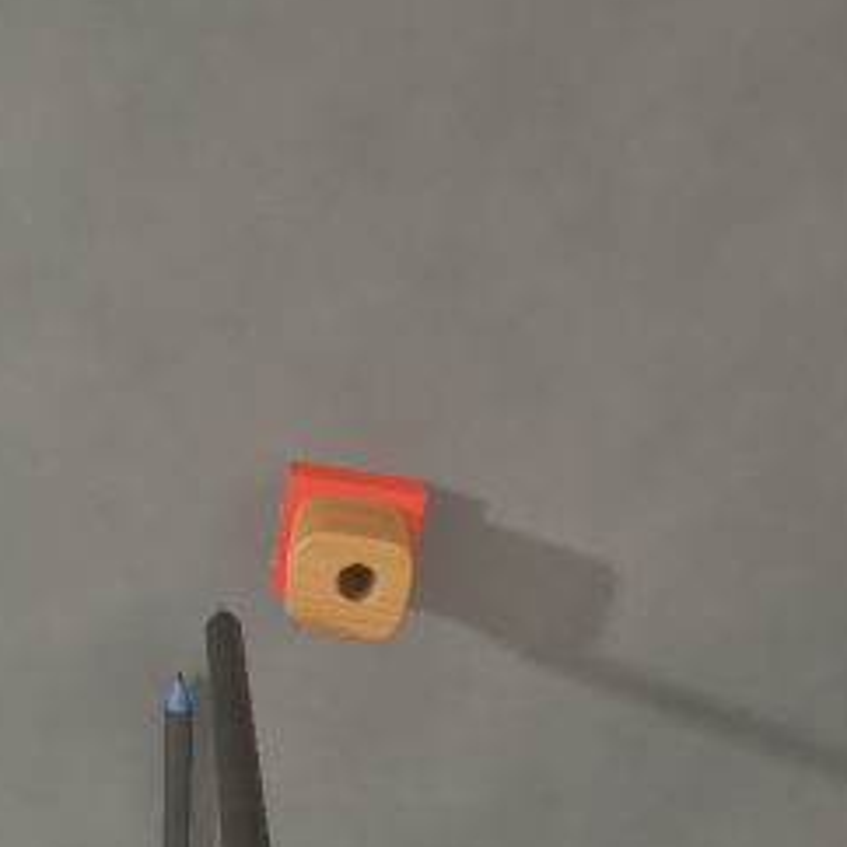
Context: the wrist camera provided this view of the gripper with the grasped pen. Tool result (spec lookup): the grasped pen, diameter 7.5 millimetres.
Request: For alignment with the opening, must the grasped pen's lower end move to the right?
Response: yes

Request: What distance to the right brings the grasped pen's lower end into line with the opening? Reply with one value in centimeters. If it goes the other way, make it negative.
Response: 2.83

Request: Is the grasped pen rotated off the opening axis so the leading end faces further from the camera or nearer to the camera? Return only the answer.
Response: nearer

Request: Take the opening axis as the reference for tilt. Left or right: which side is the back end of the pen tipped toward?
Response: Right

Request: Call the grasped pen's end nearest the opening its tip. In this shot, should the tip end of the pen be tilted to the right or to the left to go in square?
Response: It should be tilted to the right.

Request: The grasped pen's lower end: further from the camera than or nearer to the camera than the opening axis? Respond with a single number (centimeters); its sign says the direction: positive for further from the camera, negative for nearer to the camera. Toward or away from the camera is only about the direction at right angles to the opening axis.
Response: 0.49
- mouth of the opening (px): [357, 584]
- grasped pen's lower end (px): [220, 604]
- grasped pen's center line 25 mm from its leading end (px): [227, 668]
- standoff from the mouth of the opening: 0.25 cm
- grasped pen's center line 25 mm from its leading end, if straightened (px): [211, 658]
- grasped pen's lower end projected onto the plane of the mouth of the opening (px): [221, 599]
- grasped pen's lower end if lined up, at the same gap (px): [357, 589]
